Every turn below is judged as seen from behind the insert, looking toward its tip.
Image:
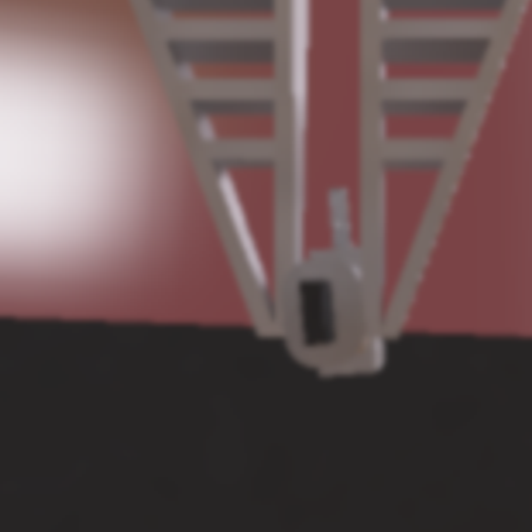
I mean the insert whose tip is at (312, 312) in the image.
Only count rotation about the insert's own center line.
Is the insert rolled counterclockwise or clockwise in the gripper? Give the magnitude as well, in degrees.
Clockwise, 5°
